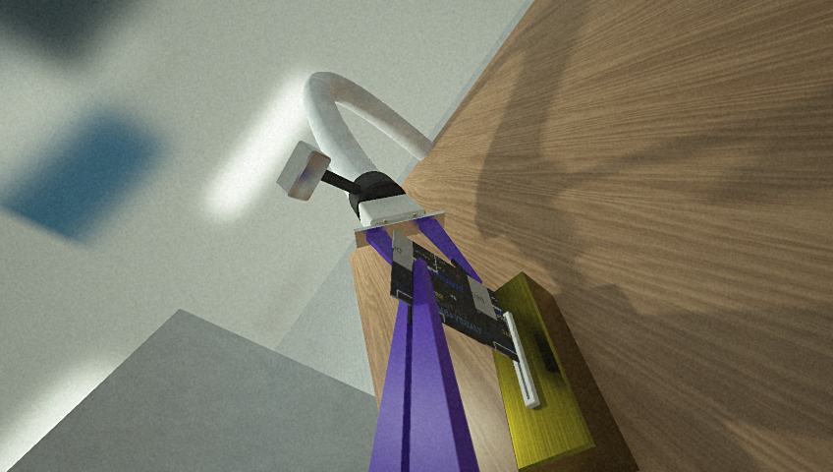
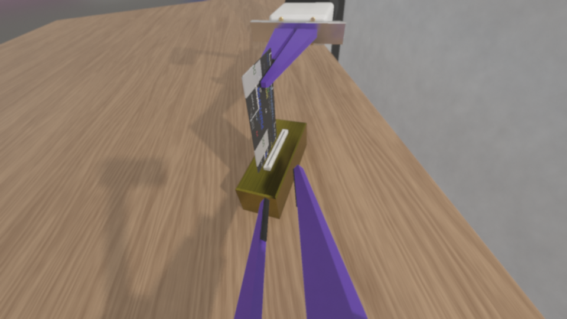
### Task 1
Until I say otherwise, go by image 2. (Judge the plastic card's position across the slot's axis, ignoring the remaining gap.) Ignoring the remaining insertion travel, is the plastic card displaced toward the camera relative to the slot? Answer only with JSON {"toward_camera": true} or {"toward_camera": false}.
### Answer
{"toward_camera": true}
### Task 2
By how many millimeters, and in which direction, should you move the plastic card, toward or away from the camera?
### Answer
13.6 mm away from the camera
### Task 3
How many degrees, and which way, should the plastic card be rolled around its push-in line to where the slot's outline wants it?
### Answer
2.2° clockwise.
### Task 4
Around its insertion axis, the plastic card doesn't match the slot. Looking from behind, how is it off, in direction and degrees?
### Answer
Counter-clockwise by 2.2°
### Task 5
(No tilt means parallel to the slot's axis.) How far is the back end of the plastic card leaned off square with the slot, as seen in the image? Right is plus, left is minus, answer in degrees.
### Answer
2.8°
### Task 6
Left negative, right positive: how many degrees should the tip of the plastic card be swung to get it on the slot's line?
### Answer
2.8°
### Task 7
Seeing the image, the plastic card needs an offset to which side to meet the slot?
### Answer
The right
